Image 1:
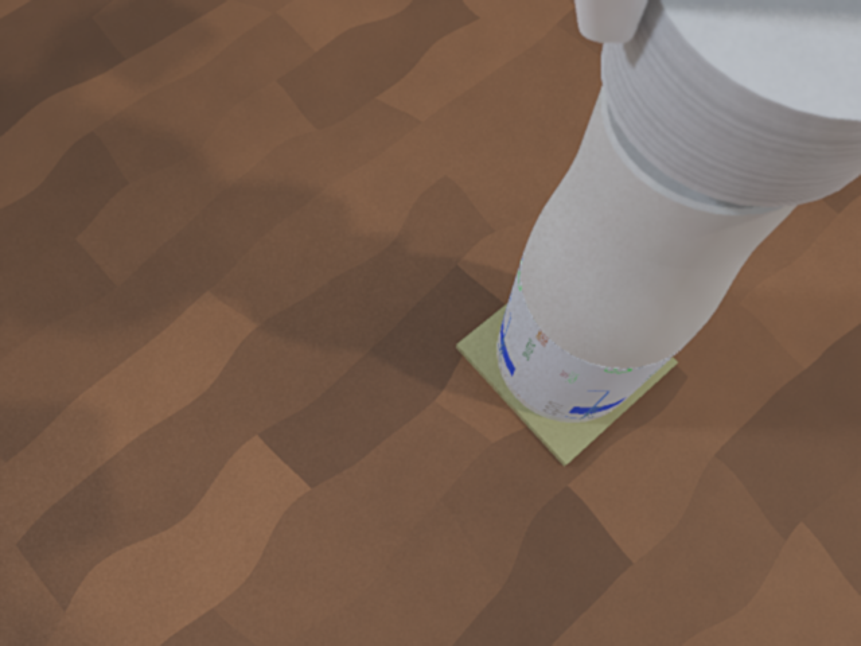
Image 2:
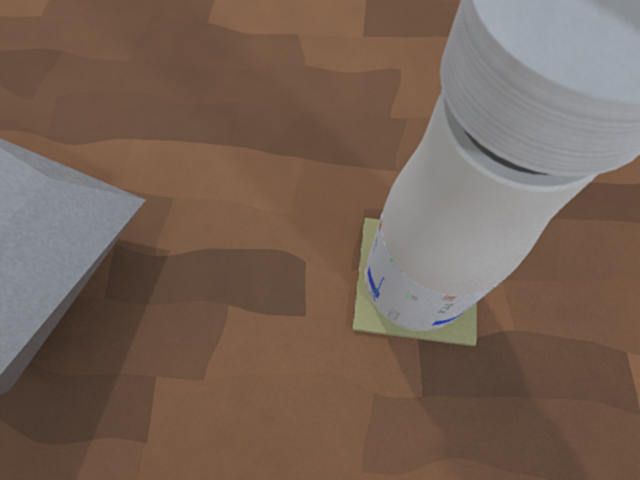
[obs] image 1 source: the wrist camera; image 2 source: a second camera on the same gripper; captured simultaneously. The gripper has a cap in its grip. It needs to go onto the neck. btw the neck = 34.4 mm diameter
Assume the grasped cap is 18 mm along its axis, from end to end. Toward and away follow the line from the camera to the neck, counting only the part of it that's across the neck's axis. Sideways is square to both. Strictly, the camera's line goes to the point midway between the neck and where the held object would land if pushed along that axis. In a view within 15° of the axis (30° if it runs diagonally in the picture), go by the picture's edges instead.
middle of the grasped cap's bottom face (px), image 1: (741, 81)
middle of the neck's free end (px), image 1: (719, 110)
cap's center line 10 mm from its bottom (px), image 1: (781, 26)
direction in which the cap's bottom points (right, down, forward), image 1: [-0.05, 0.33, 0.94]
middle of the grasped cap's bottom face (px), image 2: (548, 84)
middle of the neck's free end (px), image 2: (530, 109)
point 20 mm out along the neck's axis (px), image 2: (583, 29)
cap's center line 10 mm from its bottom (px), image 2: (575, 40)
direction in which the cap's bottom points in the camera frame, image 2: [-0.03, 0.42, 0.91]
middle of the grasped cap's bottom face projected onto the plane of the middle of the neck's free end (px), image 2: (532, 107)
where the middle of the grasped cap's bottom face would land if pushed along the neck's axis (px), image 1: (720, 114)
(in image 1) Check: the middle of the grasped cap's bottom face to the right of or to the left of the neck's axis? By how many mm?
0 mm
